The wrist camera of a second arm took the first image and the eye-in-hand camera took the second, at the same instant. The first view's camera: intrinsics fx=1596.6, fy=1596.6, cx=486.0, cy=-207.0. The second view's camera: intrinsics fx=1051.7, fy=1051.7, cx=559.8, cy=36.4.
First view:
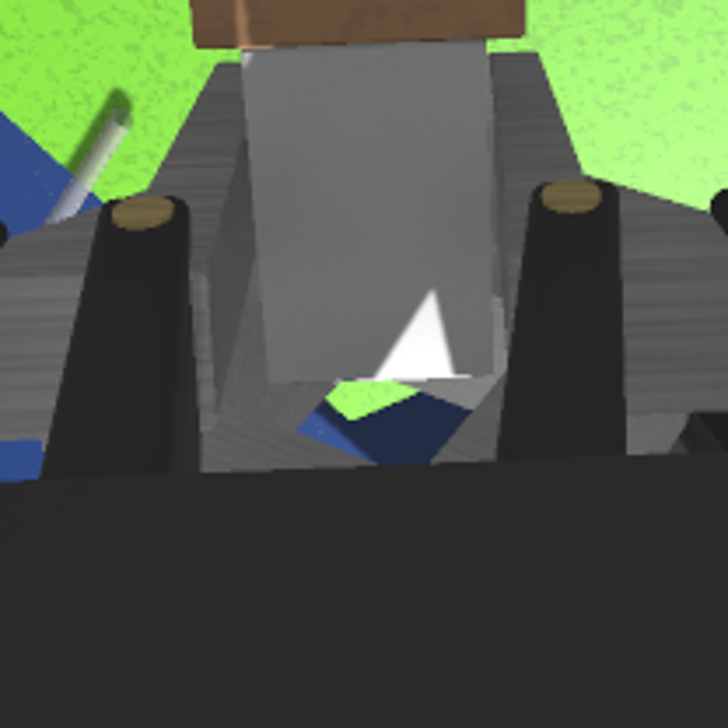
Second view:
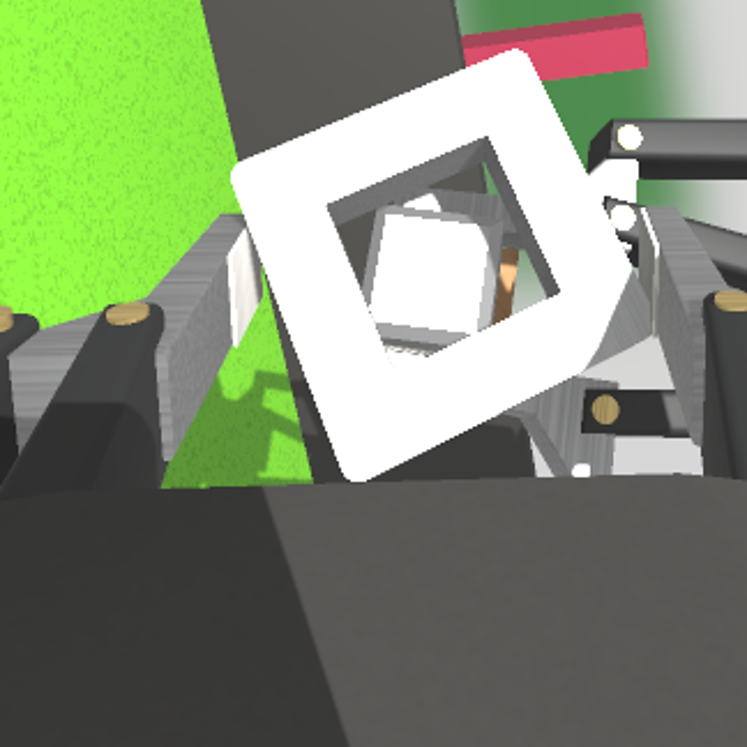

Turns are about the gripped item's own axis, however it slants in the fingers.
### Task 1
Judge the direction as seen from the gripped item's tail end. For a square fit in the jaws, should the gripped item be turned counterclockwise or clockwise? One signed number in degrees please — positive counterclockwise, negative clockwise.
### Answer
-24

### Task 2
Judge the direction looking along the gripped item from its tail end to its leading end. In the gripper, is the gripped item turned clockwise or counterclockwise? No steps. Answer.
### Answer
Counterclockwise

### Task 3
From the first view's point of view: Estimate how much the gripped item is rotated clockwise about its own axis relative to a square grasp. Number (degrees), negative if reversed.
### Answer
24

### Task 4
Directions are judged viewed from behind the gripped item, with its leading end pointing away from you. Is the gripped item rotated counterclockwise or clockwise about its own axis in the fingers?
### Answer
Counterclockwise
